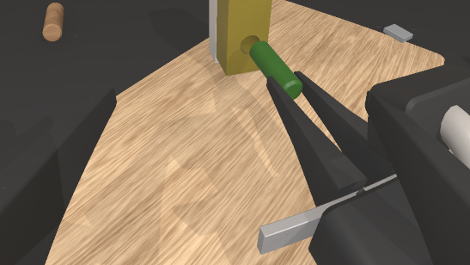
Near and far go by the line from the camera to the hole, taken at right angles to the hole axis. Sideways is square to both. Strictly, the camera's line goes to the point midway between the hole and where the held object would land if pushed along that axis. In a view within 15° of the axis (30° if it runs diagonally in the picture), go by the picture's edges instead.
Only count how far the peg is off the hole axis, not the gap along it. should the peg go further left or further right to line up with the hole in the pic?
further left

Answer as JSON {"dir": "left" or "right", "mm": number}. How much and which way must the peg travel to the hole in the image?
{"dir": "left", "mm": 3.5}

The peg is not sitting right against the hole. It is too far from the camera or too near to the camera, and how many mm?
Too near to the camera, by 5.3 mm.

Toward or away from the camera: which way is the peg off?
Toward the camera
